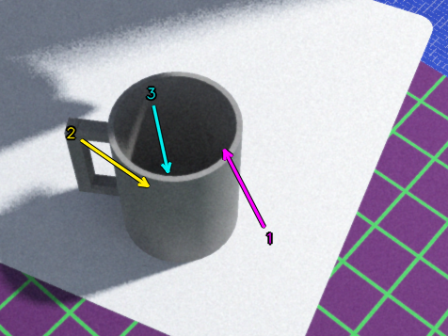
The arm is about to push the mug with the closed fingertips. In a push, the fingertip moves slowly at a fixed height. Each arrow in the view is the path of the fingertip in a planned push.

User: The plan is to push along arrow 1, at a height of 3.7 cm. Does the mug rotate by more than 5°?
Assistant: Yes.
